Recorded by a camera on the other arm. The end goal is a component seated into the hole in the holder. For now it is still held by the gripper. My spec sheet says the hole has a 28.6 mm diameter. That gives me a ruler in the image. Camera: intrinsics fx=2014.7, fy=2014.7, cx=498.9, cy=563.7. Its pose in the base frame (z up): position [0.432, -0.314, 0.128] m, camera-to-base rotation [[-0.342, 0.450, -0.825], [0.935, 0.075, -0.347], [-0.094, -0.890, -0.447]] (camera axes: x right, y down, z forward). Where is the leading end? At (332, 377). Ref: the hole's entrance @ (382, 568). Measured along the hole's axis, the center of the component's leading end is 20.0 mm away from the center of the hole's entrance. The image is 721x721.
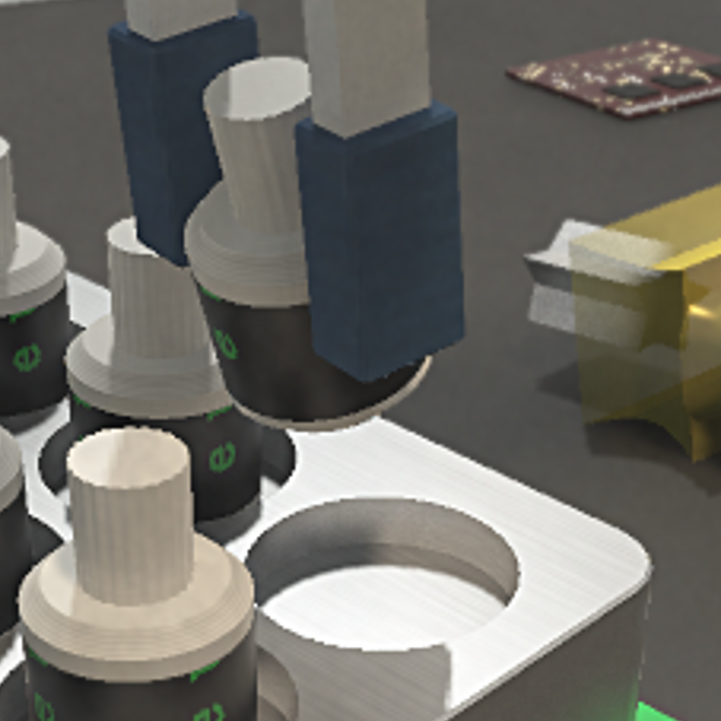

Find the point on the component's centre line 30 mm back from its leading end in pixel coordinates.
(268, 117)
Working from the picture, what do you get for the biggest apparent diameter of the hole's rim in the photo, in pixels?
276 px
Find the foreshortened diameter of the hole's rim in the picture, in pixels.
152 px
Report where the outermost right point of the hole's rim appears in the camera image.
(519, 569)
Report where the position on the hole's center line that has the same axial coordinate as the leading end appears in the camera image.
(384, 399)
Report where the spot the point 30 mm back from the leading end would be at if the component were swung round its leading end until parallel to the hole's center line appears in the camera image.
(331, 87)
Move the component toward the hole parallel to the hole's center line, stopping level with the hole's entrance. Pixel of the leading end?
(332, 545)
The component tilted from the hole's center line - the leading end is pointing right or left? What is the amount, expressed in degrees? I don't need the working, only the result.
Right, 10.8°
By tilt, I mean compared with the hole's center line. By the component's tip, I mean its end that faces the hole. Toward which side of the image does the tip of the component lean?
Right
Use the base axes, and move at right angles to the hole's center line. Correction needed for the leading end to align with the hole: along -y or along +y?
+y
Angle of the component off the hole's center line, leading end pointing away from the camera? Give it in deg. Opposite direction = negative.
10.4
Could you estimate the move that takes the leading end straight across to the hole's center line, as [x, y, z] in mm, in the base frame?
[1.9, 6.4, -1.2]
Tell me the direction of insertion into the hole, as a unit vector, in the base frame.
[-0.06, -0.17, -0.98]
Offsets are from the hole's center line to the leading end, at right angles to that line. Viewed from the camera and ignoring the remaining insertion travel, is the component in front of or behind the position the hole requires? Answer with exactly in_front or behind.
behind
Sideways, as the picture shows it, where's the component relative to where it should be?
Too far left
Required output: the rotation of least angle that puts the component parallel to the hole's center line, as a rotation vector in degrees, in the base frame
[-6, -13, 3]
